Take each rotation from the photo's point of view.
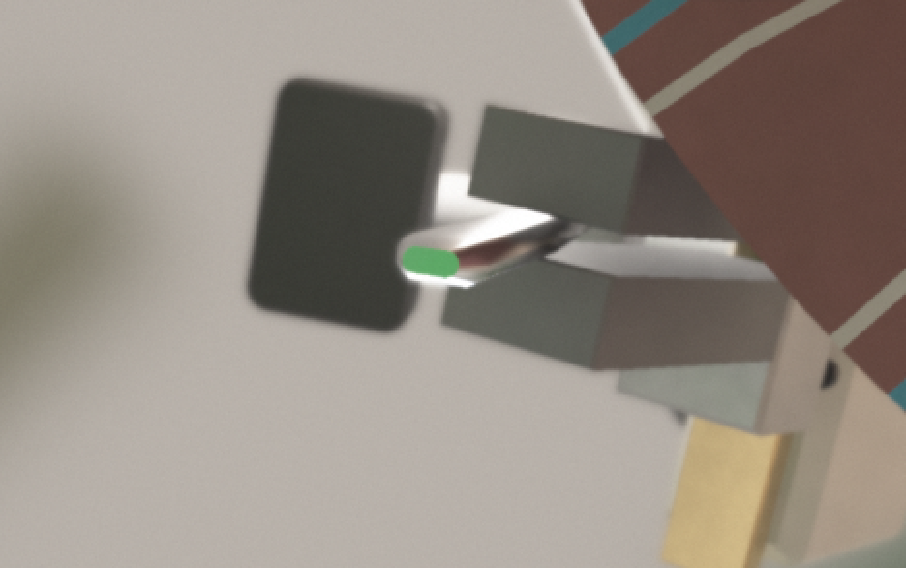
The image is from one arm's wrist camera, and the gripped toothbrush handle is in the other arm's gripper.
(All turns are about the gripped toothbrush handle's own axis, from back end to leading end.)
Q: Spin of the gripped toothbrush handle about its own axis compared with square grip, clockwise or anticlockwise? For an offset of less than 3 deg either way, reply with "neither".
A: Anticlockwise
